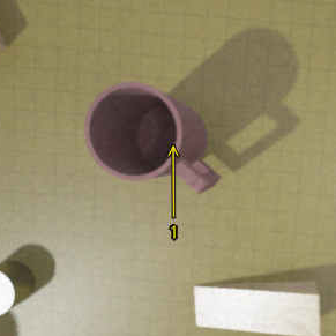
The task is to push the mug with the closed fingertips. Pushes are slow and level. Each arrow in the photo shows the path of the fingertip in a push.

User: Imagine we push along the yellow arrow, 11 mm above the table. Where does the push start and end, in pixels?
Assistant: From (173, 216) to (173, 146)

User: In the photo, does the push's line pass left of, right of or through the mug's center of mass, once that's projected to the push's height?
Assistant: Through it

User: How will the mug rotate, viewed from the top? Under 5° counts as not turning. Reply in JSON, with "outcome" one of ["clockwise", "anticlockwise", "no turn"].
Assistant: {"outcome": "no turn"}
